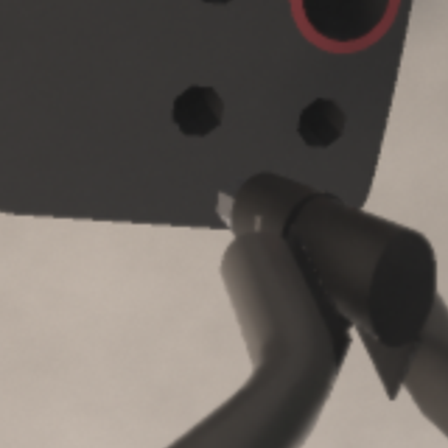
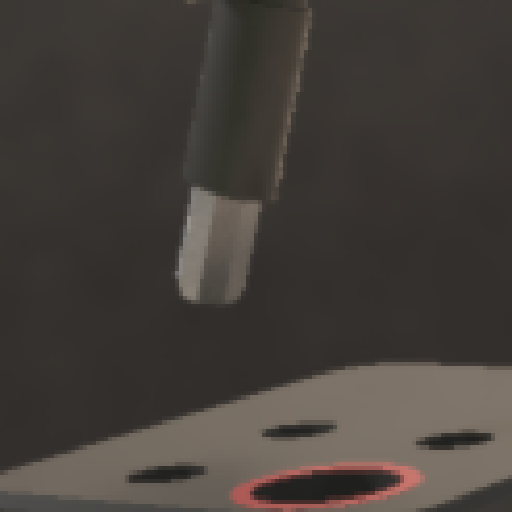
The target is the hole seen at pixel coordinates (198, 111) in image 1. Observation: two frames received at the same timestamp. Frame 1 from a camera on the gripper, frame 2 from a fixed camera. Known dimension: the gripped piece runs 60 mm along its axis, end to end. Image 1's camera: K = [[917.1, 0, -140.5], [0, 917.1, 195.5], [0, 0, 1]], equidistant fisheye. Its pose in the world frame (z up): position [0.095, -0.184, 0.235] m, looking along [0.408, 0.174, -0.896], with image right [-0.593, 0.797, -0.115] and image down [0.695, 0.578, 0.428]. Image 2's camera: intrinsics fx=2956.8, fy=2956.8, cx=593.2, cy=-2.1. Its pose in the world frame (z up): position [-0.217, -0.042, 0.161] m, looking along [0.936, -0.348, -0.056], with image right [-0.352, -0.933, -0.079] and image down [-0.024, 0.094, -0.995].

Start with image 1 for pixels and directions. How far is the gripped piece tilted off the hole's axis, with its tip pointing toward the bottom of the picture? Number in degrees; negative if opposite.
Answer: 18
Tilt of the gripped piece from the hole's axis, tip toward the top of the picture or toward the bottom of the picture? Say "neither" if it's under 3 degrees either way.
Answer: down
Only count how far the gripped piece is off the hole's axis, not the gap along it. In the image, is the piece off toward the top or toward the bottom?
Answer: Bottom
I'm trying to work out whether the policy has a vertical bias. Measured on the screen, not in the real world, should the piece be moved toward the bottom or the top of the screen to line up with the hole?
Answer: Top
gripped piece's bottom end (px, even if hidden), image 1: (238, 202)
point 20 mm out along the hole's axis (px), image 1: (228, 159)
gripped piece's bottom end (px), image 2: (207, 295)
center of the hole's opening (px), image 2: (299, 430)
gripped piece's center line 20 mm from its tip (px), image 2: (239, 130)
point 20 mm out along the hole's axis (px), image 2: (284, 257)
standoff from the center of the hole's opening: 16.2 mm
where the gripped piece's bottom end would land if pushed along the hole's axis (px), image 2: (220, 434)
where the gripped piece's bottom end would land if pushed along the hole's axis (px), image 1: (214, 159)
